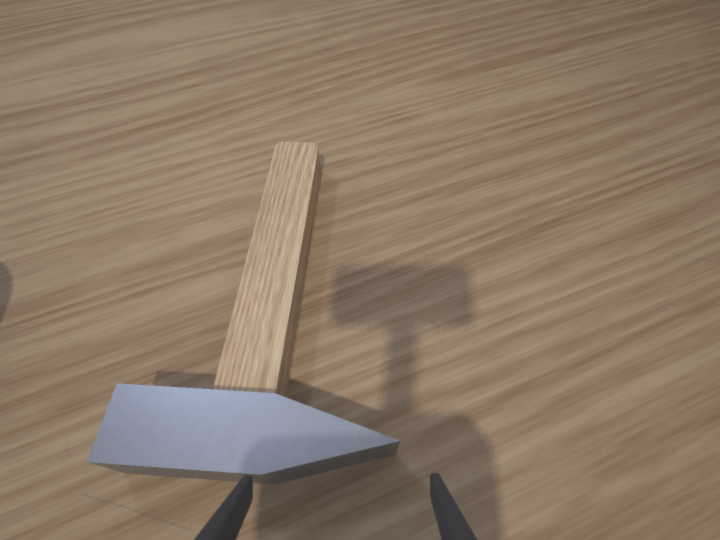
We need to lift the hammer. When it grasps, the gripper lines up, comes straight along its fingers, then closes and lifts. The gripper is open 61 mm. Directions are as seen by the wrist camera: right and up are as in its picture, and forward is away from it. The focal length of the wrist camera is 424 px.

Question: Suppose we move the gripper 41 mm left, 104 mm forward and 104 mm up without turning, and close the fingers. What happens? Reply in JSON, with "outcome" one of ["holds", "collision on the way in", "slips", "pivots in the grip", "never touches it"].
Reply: {"outcome": "pivots in the grip"}
